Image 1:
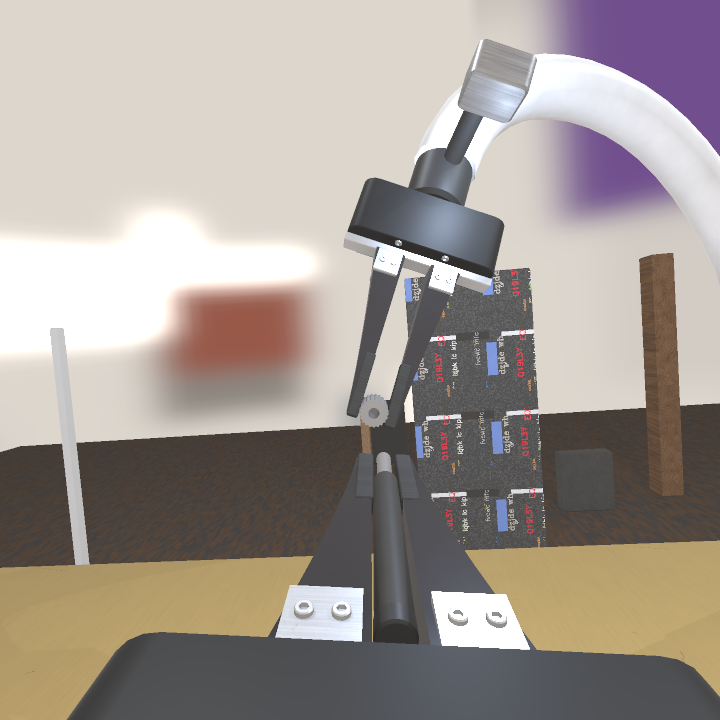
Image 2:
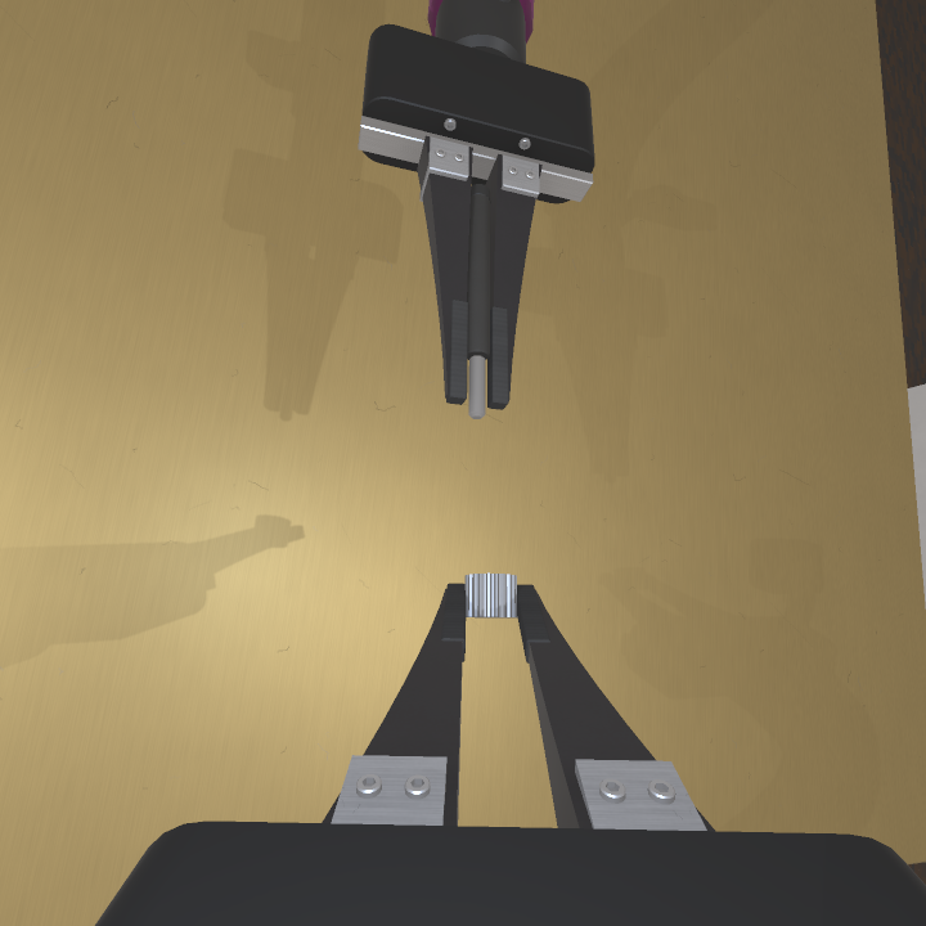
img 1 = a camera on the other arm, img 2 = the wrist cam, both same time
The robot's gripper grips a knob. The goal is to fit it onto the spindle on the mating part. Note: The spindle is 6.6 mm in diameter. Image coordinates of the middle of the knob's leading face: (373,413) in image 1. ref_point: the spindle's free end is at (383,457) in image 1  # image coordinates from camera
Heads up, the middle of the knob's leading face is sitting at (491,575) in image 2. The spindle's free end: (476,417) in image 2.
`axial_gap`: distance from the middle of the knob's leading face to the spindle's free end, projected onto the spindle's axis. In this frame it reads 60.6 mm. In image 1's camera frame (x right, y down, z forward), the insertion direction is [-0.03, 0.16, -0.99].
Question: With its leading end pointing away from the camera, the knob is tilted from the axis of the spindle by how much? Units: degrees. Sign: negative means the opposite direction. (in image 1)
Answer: 0
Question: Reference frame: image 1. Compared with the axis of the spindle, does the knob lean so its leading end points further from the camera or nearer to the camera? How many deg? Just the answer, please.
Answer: 0°
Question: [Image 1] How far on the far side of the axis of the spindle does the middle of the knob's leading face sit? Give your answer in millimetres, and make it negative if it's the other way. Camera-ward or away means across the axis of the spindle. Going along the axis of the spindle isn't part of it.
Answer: -4.4
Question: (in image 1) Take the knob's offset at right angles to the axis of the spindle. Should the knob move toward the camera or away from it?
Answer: away
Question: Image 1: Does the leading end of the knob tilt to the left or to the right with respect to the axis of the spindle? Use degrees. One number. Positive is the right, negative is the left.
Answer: 0
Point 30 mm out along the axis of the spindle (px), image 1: (382,436)
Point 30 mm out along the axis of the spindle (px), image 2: (476,492)
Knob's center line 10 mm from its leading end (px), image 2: (491,605)
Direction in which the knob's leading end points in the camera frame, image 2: [0.02, -0.96, 0.29]
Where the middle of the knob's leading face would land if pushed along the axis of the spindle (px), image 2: (491,415)
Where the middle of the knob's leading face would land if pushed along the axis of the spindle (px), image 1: (374,449)
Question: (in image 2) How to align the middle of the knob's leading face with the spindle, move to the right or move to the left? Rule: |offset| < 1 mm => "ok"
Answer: Left
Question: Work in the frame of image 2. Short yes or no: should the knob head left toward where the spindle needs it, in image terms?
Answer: Yes
